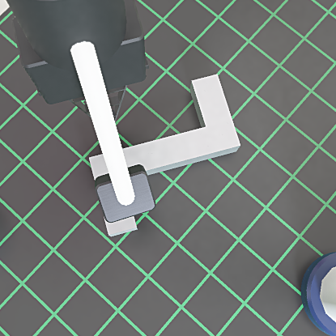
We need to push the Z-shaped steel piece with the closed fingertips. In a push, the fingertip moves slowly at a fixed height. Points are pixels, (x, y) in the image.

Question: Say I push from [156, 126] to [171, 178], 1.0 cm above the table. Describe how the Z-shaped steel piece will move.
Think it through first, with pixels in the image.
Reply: In the image, it goes mostly down.
The center of mass is at [164, 154].
The push's line passes through the center of mass.
Pushing down, through the center of mass, slides it with almost no turn.
Answer: It slides along with almost no turn.
